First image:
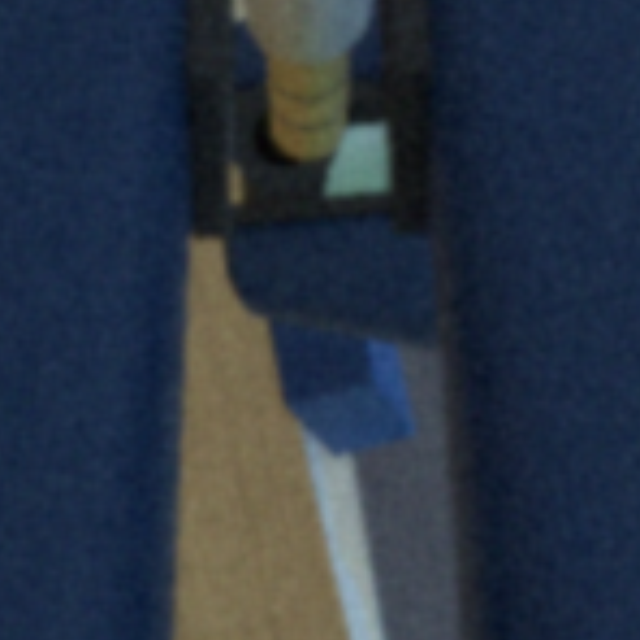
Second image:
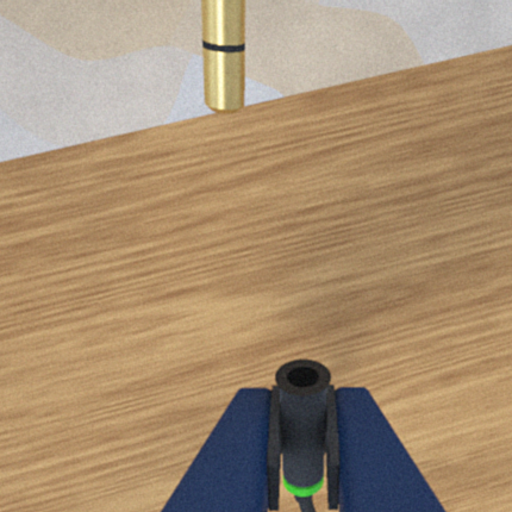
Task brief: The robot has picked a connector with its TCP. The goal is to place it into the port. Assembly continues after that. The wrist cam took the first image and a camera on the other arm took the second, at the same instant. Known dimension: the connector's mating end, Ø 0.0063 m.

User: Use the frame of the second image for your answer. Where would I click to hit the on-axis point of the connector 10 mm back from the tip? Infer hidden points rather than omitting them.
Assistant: [223, 40]
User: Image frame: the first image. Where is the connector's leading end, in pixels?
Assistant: [309, 125]
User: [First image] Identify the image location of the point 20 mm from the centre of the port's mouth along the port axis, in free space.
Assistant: [284, 90]
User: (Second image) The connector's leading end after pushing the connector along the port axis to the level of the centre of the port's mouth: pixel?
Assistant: [246, 381]
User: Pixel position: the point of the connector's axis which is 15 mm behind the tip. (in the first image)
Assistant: [308, 68]
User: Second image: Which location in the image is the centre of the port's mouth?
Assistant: [303, 376]
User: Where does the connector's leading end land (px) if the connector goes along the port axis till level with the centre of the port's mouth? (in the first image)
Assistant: [302, 249]
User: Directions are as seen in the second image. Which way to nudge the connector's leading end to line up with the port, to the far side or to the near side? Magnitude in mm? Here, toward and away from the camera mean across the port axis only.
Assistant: 0.7 mm to the far side
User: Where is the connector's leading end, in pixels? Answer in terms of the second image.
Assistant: [224, 109]
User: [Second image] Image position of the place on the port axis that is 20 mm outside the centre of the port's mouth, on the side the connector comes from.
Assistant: [302, 300]
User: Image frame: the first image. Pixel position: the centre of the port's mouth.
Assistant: [284, 136]
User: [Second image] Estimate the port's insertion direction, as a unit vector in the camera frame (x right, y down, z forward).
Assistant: [-0.03, 0.78, 0.62]
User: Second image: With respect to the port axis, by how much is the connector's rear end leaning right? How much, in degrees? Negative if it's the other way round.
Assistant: 4
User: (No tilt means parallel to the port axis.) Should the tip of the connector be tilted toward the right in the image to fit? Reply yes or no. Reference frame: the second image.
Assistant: yes
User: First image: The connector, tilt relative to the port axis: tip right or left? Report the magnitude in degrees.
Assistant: 1° right
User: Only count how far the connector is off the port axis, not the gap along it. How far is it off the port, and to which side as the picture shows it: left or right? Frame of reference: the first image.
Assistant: 2.3 mm to the right
